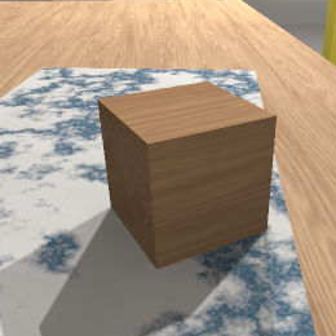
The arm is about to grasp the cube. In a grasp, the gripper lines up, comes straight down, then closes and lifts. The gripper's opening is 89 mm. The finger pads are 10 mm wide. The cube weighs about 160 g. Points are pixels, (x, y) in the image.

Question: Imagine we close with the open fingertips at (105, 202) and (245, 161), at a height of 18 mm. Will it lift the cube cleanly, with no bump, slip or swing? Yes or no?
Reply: Yes
